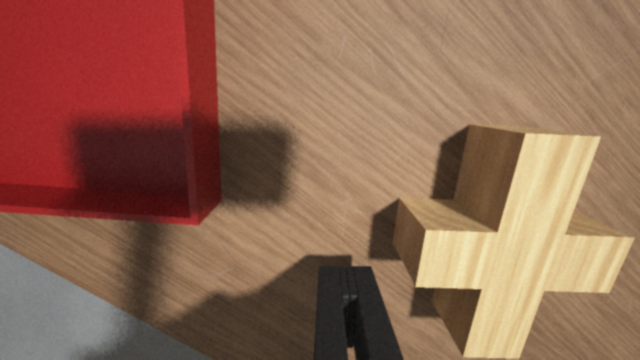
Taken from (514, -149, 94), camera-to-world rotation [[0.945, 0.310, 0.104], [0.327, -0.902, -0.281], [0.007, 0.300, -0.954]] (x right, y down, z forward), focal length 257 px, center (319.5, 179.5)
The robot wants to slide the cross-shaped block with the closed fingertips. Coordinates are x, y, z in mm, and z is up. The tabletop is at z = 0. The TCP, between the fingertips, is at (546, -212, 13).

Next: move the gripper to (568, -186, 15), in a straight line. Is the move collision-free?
No.
